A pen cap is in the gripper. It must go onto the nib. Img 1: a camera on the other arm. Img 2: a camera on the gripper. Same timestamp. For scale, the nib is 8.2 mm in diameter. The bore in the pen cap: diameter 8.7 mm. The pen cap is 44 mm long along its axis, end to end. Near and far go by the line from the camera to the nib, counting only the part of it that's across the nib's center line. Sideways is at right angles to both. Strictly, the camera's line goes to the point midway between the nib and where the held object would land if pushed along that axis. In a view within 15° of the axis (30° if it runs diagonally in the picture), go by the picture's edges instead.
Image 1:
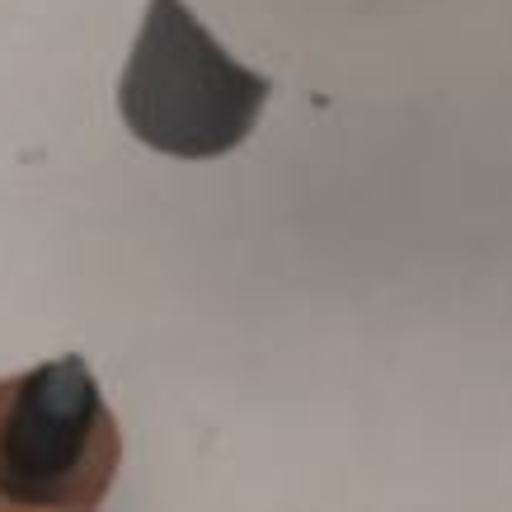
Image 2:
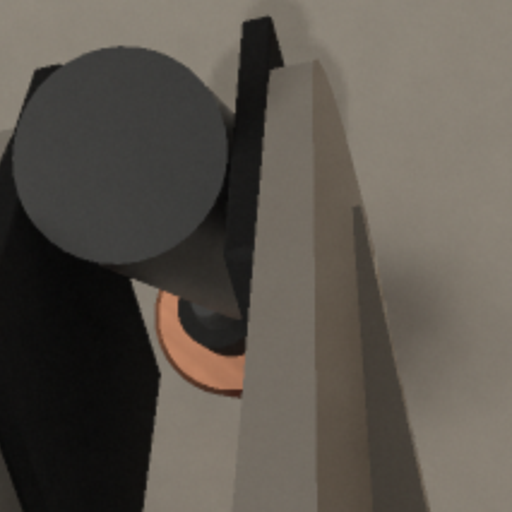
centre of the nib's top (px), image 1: (73, 364)
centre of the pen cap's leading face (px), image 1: (187, 99)
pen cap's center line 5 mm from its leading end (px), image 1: (204, 60)
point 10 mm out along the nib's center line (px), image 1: (98, 305)
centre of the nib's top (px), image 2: (204, 302)
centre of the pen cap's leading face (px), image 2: (254, 243)
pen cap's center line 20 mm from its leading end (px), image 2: (203, 210)
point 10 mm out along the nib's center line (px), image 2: (182, 293)
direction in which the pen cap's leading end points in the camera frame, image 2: [0.15, 0.22, 0.97]
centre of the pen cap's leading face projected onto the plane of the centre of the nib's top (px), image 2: (303, 276)
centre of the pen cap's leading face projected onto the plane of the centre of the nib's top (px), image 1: (109, 282)
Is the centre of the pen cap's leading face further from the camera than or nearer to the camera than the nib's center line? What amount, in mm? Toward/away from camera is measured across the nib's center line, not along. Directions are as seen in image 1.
9.2 mm further
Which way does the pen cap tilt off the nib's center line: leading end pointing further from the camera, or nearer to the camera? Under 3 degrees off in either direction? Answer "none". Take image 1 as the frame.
none
